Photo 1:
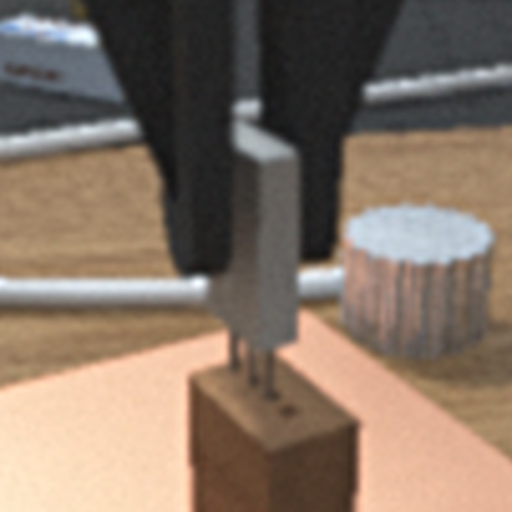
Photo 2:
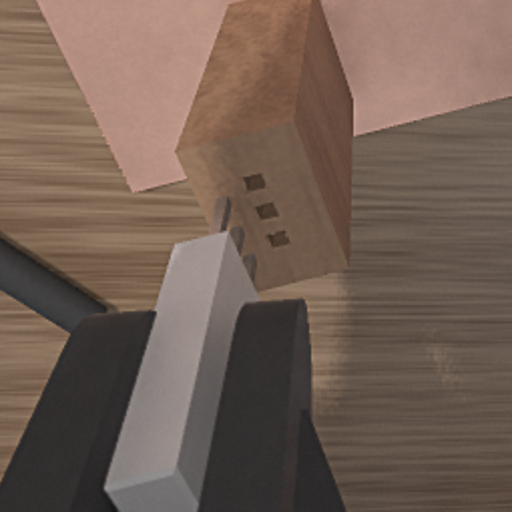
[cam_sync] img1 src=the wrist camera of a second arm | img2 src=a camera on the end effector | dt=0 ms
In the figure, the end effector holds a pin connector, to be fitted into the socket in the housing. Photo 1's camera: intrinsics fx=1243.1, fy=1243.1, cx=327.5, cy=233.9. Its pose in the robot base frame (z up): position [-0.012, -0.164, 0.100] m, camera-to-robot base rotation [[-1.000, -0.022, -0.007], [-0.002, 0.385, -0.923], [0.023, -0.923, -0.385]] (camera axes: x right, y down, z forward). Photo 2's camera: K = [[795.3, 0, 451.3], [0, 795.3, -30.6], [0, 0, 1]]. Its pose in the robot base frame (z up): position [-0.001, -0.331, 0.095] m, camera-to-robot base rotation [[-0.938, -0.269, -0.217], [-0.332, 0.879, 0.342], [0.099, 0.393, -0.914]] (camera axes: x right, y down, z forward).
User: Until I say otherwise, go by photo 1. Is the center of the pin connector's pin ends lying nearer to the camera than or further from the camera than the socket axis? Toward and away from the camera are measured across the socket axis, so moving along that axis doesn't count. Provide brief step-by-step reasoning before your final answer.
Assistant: Photo 1: tip at [250, 385], socket at [271, 396]
Photo 2: tip at [237, 230], socket at [266, 213]
Let g be the gap along the axis, d the offset away from photo 1's camera, and s the offset to the right in photo 1
s ≈ -2.2 mm
In photo 1 it looks 1.1 mm out along the axis: 0.87 g + 0.5 d = 1.1
In photo 2 it looks 1.8 mm out along the axis: 0.65 g - 0.76 d + 0.05 s = 1.8
Solving: g = 1.8 mm, d = -1.0 mm
Answer: Nearer
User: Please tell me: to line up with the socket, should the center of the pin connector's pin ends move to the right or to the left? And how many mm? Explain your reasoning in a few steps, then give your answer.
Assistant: Tip at [250, 385], socket at [271, 396]
Gap along the axis ≈ 1.9 mm
Pushed straight in, it lands at [250, 400]
Its miss has a component of 21.1 px to the left
Scale that way ≈ 9.47 px/mm
Offset = 21.1 / 9.47 = 2.2 mm
Answer: 2.2 mm right
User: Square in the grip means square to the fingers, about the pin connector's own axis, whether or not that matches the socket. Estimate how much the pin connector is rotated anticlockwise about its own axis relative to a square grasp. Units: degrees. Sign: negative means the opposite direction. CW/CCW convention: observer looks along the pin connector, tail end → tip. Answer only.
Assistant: 13
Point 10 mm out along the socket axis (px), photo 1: [271, 311]
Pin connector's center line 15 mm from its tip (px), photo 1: [250, 253]
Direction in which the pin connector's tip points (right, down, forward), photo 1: [-0.03, 0.92, 0.39]
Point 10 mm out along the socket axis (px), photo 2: [252, 294]
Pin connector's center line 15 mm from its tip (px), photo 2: [208, 370]
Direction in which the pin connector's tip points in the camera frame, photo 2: [-0.10, -0.39, 0.91]
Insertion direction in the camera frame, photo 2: [-0.10, -0.39, 0.91]
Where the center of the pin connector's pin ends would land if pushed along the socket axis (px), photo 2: [240, 217]
